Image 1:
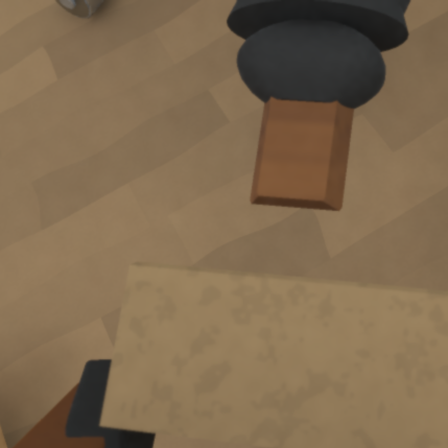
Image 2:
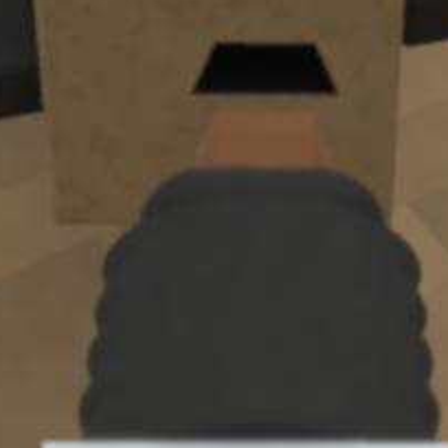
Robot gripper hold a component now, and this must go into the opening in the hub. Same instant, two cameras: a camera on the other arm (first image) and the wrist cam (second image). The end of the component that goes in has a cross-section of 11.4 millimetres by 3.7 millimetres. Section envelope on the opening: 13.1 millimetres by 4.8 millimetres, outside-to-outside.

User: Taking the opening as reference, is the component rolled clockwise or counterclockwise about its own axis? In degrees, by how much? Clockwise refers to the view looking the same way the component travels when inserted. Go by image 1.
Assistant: 0 degrees

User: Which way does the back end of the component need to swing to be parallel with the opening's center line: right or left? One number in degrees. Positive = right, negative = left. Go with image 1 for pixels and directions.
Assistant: 0
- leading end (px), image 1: (292, 203)
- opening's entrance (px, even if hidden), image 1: (279, 301)
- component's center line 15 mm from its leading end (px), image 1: (308, 87)
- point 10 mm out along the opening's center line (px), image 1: (290, 219)
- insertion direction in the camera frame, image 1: [-0.12, 0.97, -0.23]
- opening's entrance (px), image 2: (265, 69)
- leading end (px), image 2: (264, 130)
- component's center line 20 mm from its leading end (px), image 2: (262, 254)
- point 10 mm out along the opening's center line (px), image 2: (264, 119)
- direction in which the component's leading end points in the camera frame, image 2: [-0.01, -0.59, 0.81]
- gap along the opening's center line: 12 mm
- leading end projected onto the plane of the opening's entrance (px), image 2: (265, 69)
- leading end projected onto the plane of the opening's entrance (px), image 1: (279, 301)
